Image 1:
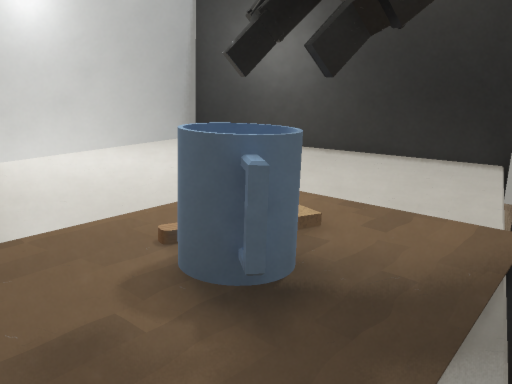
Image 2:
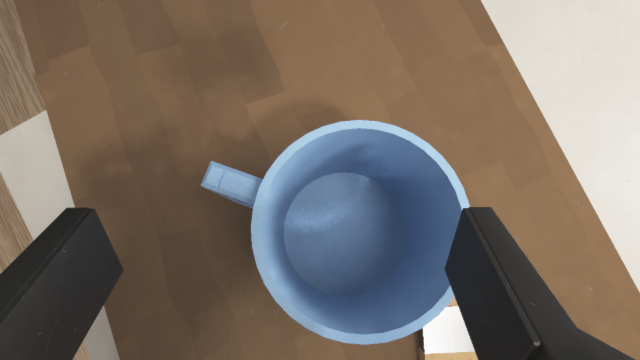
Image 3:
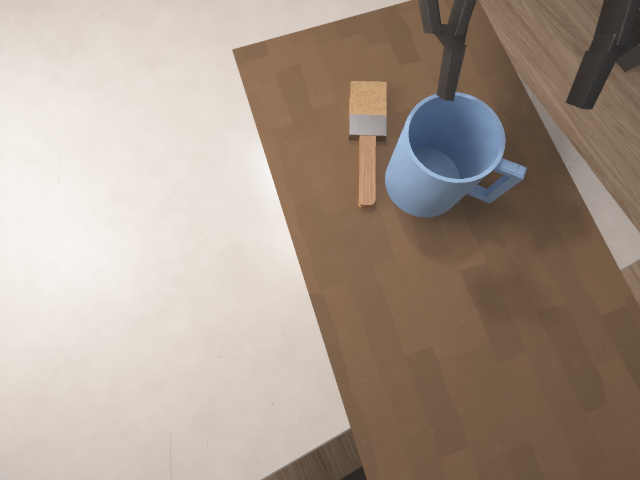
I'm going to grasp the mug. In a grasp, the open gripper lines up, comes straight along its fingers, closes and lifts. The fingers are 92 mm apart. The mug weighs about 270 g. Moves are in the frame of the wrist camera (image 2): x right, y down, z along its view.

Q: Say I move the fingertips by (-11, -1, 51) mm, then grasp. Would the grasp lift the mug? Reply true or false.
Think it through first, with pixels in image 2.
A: Open fingertips: (156, 216) and (379, 215)
Their height above the table: 93 mm
Way in: clear.
The fingers overlap it by 19 mm from their tips.
Width at the pads: 7 mm
Once gripped, the pads press on it about 10° from head-on.
Weight: about 270 g
Center of mass: (339, 227)
The pads can hold that.
Answer: true
